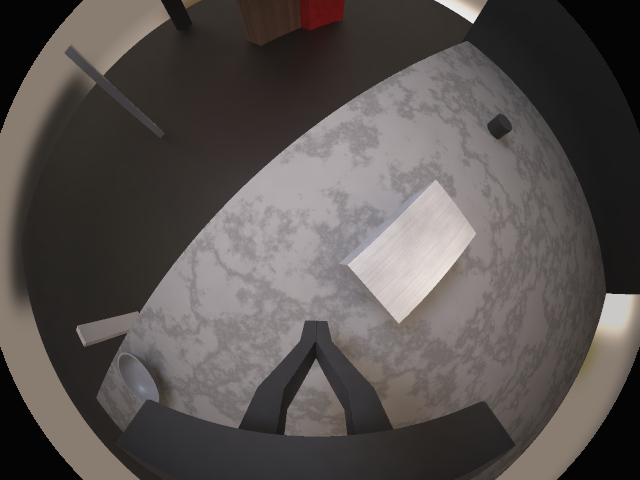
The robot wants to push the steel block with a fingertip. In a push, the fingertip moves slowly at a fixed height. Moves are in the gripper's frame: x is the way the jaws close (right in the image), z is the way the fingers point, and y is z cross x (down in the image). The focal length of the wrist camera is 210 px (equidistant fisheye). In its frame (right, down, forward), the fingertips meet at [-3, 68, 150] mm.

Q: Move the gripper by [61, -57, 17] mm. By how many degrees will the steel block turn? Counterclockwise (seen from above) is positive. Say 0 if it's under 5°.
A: -11

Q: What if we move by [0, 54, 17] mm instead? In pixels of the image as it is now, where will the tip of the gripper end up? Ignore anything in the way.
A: [315, 363]

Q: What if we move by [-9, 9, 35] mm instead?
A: [306, 316]

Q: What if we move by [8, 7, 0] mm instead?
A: [326, 336]

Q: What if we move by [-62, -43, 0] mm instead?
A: [230, 275]
